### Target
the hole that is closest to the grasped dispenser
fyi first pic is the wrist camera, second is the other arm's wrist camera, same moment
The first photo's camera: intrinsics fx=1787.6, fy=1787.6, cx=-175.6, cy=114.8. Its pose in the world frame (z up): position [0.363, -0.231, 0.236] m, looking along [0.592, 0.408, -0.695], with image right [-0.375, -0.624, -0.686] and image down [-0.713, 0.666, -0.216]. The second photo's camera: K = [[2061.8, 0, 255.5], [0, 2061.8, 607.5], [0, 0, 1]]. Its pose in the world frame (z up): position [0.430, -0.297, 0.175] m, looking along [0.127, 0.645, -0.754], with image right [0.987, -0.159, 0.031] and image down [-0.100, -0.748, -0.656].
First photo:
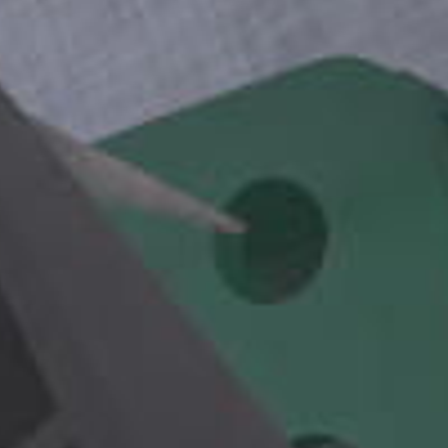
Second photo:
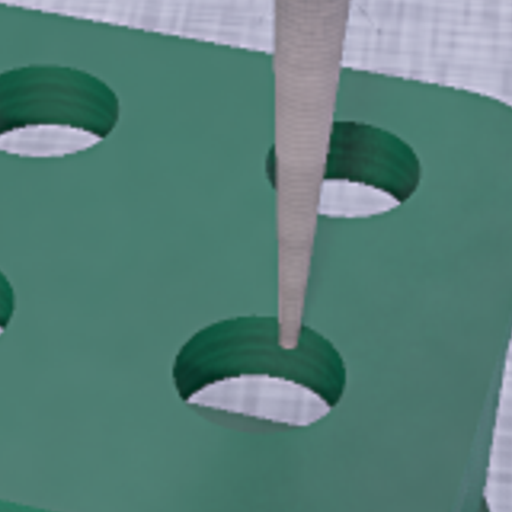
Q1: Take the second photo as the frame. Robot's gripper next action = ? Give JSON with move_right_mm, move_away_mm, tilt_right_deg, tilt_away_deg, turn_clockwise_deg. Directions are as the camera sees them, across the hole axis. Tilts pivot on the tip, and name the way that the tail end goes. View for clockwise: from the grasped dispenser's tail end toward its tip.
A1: {"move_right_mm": -2.3, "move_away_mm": -2.0, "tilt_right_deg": 0, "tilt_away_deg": 1, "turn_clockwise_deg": 0}
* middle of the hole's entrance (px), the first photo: [268, 240]
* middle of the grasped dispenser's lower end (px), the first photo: [238, 228]
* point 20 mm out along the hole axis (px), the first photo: [171, 208]
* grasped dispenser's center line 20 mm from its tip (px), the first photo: [142, 193]
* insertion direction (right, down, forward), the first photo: [0.69, 0.22, 0.70]
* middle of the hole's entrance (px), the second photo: [259, 373]
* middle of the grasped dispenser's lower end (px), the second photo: [288, 342]
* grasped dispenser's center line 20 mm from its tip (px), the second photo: [301, 150]
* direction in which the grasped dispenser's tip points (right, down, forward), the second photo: [-0.04, 0.64, 0.77]
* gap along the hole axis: 1.8 mm
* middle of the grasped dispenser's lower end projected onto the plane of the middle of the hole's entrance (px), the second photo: [287, 358]
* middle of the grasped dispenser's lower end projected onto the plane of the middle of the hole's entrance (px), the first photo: [246, 231]
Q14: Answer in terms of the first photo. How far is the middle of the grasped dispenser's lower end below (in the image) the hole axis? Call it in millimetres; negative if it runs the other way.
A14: -0.2
